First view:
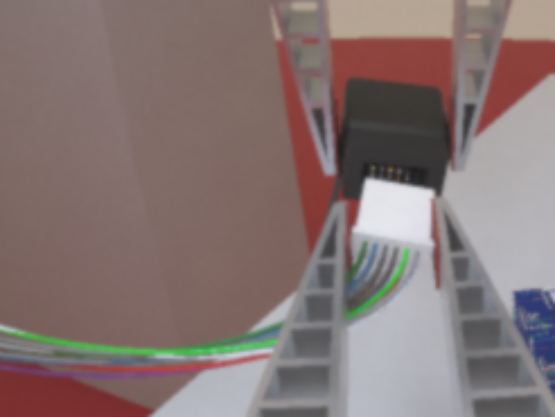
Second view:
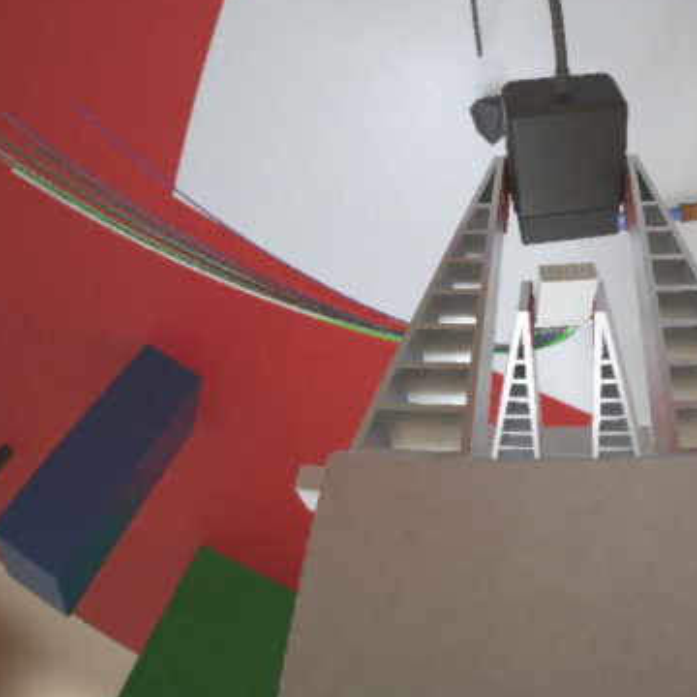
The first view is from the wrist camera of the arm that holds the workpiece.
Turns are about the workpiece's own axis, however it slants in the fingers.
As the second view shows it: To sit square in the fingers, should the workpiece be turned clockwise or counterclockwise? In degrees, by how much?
Clockwise, 11.2°
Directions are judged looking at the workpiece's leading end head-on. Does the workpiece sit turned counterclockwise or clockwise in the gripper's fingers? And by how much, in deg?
Counterclockwise, 11.2°
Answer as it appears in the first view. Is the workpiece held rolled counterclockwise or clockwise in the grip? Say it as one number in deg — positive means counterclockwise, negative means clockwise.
-11.2
